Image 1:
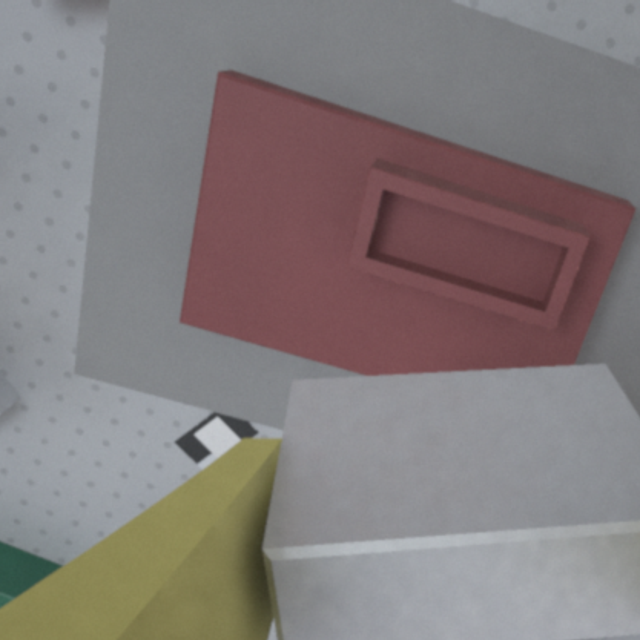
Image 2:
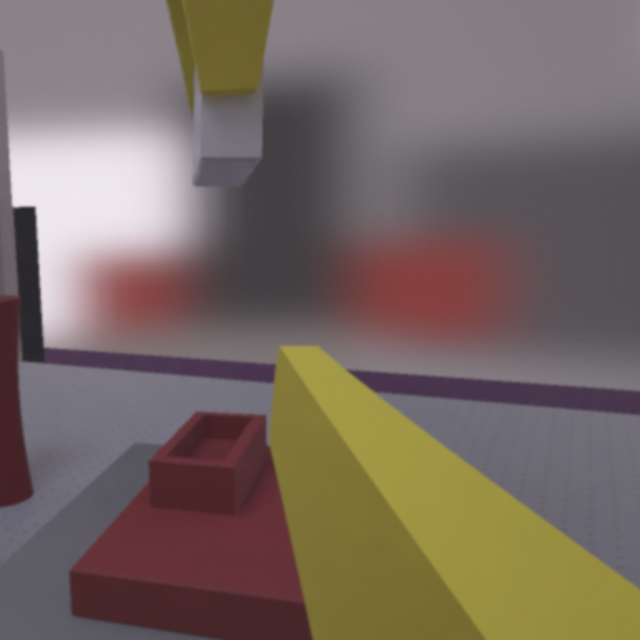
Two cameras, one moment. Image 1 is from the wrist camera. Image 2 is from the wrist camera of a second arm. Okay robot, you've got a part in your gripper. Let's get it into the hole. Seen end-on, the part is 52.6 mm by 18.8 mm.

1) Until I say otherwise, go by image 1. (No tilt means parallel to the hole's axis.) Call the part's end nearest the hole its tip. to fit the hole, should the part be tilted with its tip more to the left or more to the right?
right
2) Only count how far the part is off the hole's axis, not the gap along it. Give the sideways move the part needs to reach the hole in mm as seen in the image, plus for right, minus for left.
+2 mm
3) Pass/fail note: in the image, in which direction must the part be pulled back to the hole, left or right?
Right
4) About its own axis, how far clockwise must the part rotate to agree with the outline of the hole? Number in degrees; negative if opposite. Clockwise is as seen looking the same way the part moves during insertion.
+17
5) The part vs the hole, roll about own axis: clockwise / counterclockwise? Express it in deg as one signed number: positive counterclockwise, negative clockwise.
+17
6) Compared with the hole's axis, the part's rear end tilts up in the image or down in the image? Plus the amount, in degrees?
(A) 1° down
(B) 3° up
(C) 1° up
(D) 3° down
D
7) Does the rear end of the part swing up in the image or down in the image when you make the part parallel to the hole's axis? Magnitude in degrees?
up, 3°
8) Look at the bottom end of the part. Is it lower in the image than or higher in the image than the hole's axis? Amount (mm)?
lower, 6 mm
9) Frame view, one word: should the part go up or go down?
up
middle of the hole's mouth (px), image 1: [467, 252]
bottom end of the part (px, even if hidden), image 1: [452, 418]
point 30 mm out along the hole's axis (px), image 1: [465, 283]
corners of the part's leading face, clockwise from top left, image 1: [299, 382], [597, 366], [590, 450], [309, 468]
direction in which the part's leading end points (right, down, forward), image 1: [-0.13, -0.48, 0.87]
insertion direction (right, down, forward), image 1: [0.00, -0.44, 0.90]
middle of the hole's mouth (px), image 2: [212, 435]
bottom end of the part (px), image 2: [223, 175]
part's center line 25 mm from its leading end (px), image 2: [225, 101]
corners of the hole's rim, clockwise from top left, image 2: [203, 414], [252, 417], [223, 460], [165, 456]
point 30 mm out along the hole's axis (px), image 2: [210, 354]
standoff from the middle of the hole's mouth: 93 mm
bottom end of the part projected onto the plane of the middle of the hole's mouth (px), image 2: [228, 436]
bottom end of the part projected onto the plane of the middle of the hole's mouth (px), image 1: [461, 272]
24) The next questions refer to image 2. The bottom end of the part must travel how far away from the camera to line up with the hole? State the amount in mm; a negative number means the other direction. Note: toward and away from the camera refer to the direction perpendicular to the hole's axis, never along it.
+1
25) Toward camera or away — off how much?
1 mm toward the camera.
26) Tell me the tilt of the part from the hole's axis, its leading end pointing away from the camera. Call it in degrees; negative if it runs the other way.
-7
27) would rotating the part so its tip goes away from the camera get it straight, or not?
yes
